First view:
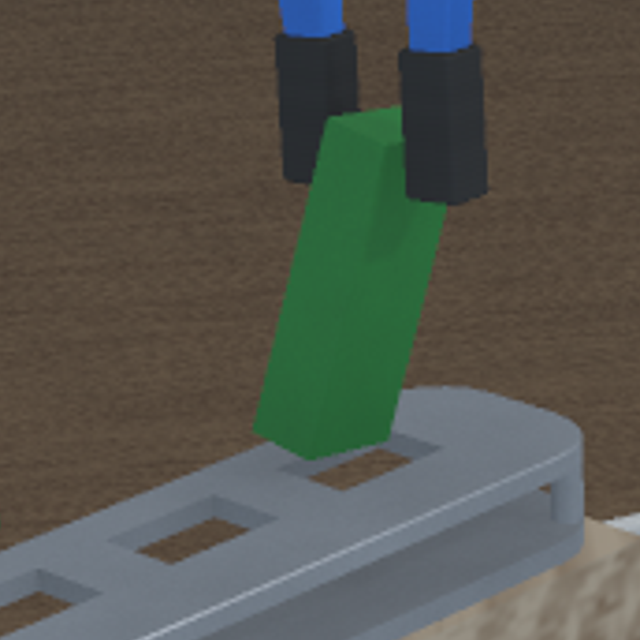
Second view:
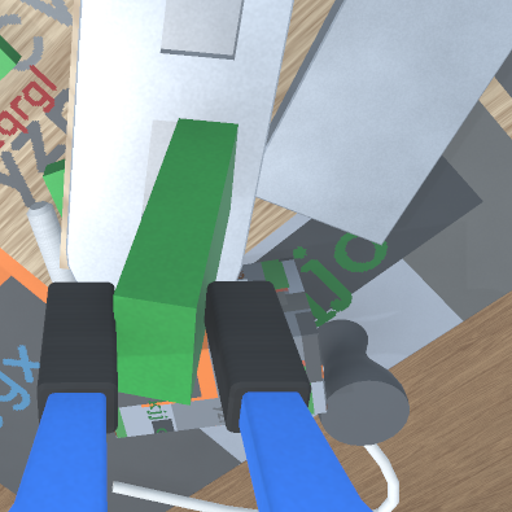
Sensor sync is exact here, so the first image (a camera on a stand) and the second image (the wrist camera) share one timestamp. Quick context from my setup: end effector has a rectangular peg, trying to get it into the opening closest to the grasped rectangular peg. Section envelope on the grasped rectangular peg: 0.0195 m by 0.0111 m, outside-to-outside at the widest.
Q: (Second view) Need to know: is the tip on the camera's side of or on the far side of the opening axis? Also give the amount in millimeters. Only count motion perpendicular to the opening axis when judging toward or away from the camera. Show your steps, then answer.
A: The second view: tip at (205, 165), opening at (180, 175)
The first view: tip at (320, 436), opening at (360, 458)
Let g be the gap along the axis, d the offset away from the second view's camera, and s the offset to the right in the second view
s ≈ 5.0 mm
In the second view it looks -1.5 mm out along the axis: 0.4 g + 0.91 d - 0.04 s = -1.5
In the first view it looks 3.4 mm out along the axis: 0.93 g + 0.32 d + 0.19 s = 3.4
Solving: g = 3.7 mm, d = -3.0 mm
Answer: camera's side, 3.0 mm
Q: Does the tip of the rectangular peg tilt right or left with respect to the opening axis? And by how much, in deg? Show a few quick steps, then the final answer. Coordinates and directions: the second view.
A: Tip at (205, 165)
30 mm back along its center line: (178, 263)
If it were straight, that would be at (217, 240)
The difference has a component of 41.5 px left
At about 6.37 px/mm, that's 41.5 / 6.37 = 6.5 mm
Its tail end leans asin(6.5 / 30) = 13° that way, so its tip points right
Answer: right, 13 degrees
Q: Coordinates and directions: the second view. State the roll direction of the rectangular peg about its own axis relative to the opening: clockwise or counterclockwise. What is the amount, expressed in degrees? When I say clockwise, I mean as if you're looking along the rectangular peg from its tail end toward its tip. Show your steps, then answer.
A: Across its tip, its midline runs from (177, 162) to (234, 168)
Matched to the opening, that would run from (177, 160) to (234, 170)
So it's rolled about 5° counterclockwise
Answer: counterclockwise, 5 degrees
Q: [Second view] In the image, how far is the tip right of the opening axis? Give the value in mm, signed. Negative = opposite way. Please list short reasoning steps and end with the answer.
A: Tip at (205, 165), opening at (180, 175)
Gap along the axis ≈ 3.7 mm
Pushed straight in, it lands at (204, 158)
Its miss has a component of 25.2 px right
Scale that way ≈ 5.05 px/mm
Offset = 25.2 / 5.05 = 5.0 mm
Answer: 5.0
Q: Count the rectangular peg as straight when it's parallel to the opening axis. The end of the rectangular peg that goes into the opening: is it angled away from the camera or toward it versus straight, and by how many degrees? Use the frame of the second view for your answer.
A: Toward the camera, 8°
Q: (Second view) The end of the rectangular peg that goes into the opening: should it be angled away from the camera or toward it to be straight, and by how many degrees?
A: Away from the camera, 8°
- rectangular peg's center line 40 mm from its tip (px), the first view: (382, 186)
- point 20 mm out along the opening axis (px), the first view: (356, 332)
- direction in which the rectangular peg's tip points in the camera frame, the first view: [-0.23, 0.92, 0.31]
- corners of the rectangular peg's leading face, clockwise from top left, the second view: (178, 118), (238, 123), (230, 209), (175, 203)
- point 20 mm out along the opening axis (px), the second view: (184, 221)
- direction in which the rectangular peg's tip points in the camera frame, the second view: [0.26, -0.58, 0.77]
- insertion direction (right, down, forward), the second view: [0.07, -0.46, 0.88]
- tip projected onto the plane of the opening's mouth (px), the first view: (321, 459)
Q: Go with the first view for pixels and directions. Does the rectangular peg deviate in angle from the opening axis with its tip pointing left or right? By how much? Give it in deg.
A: left, 15 degrees
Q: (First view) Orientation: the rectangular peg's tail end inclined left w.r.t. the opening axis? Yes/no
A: no
